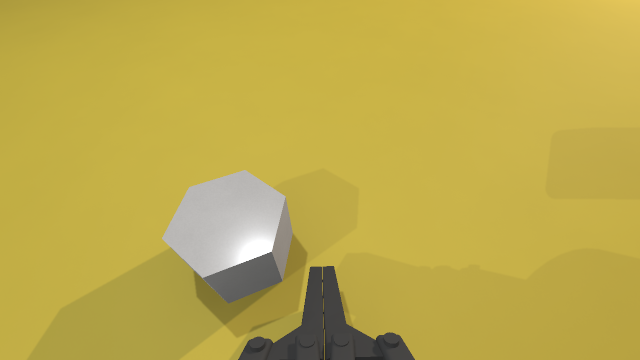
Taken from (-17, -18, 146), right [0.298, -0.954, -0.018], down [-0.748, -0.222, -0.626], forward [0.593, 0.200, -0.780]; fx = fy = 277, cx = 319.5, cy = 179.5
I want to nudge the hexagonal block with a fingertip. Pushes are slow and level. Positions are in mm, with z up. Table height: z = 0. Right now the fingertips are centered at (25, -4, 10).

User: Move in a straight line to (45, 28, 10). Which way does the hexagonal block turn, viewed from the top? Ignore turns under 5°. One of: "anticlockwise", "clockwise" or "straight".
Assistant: anticlockwise

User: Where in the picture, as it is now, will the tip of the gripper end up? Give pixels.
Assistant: (277, 231)

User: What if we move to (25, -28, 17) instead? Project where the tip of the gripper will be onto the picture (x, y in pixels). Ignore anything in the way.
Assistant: (375, 295)
